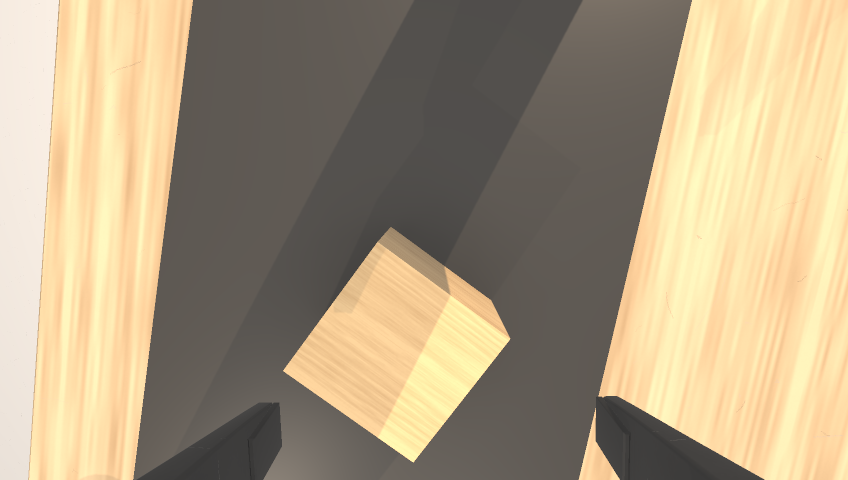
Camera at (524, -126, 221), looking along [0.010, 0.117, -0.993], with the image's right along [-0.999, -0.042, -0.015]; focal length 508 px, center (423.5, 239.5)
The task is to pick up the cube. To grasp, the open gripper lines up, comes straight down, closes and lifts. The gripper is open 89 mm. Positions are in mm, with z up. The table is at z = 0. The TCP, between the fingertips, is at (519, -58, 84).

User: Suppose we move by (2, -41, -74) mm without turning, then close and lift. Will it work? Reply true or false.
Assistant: false

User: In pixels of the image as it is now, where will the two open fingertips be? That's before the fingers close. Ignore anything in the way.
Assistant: (328, 247) and (541, 242)
